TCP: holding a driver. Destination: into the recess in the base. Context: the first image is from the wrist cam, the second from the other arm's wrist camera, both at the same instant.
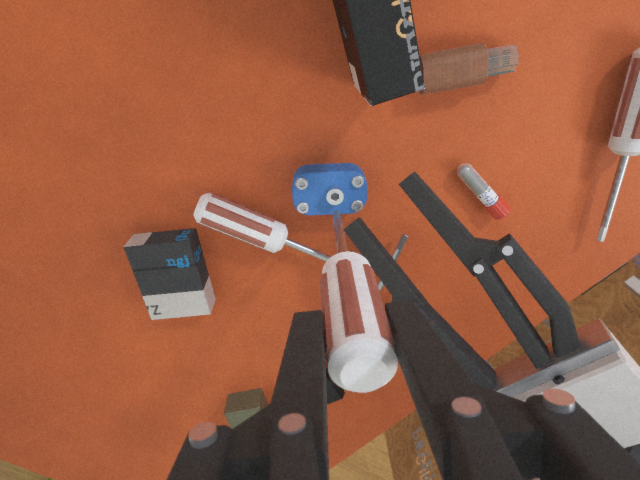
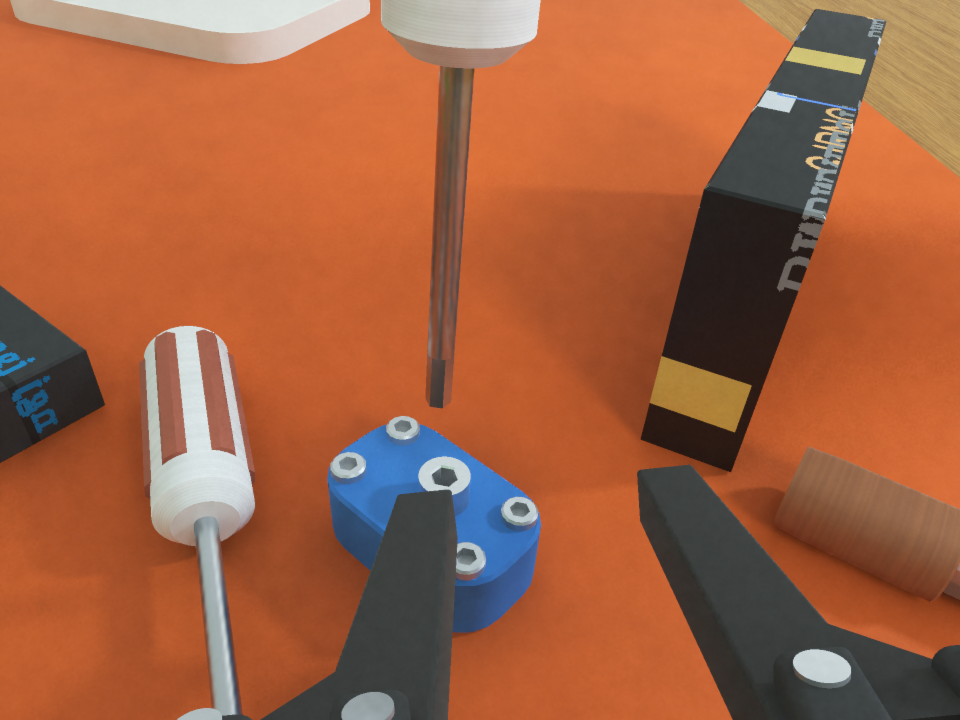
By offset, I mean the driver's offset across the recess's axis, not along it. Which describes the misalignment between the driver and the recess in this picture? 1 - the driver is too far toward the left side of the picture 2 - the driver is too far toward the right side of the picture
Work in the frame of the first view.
1

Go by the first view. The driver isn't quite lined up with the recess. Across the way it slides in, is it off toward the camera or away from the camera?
away

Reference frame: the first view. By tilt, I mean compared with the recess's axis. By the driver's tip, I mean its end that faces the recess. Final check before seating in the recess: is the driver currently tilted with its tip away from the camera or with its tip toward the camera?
It is tilted with its tip 2° away from the camera.
